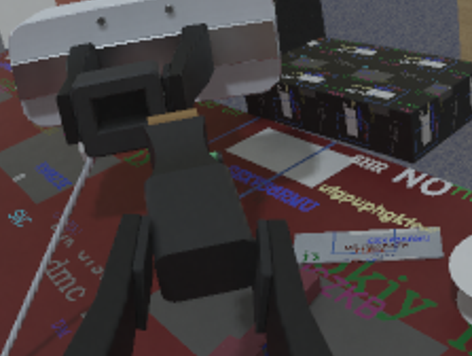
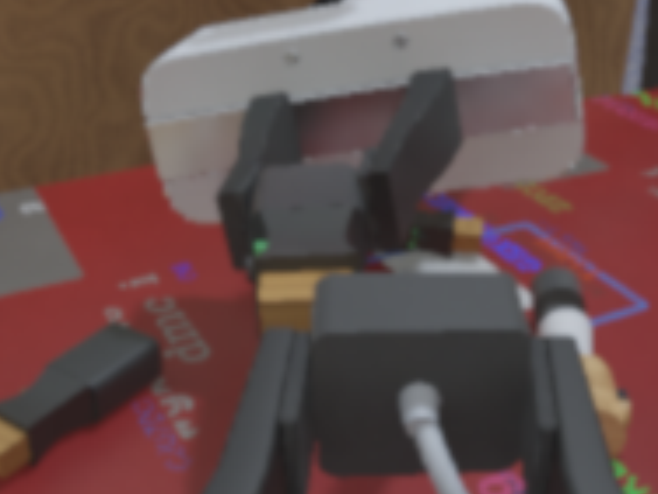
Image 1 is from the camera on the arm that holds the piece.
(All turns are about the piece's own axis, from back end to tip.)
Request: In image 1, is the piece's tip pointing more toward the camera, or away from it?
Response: Away
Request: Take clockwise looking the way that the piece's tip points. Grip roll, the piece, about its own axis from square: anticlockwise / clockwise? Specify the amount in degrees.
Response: Anticlockwise, 9°
